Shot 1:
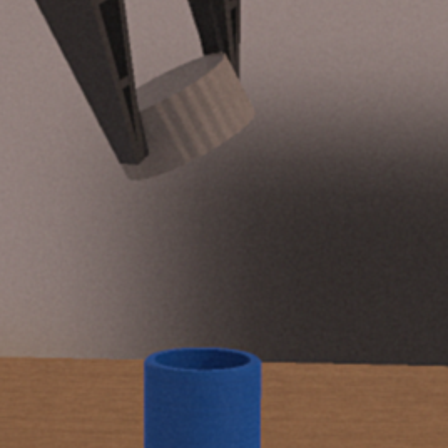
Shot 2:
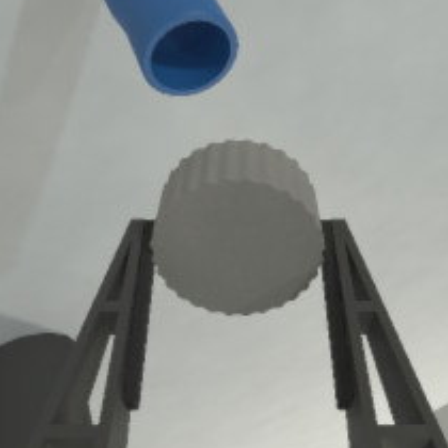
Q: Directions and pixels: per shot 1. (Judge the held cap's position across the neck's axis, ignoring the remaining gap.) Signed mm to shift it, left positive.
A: -3 mm

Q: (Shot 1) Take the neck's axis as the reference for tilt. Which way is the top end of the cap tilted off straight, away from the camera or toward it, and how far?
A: Toward the camera, 6.8 degrees

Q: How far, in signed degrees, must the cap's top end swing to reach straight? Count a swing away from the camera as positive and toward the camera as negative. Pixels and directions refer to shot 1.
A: +6.8°

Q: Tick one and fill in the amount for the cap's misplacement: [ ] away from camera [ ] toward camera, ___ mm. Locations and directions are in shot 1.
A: Toward camera, 5 mm

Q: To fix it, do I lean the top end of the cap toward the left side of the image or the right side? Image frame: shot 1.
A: Right side

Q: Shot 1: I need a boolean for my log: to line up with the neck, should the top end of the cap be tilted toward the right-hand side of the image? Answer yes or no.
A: yes

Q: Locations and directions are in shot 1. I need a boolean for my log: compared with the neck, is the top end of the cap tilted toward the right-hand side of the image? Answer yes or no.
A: no
